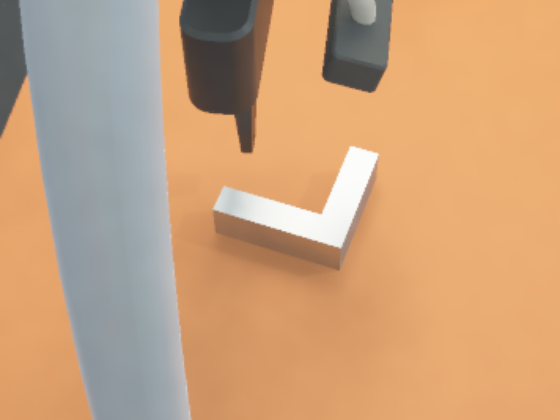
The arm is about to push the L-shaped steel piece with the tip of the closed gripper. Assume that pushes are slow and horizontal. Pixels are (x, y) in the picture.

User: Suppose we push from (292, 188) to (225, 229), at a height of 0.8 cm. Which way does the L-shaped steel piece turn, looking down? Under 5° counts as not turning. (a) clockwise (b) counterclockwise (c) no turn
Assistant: b
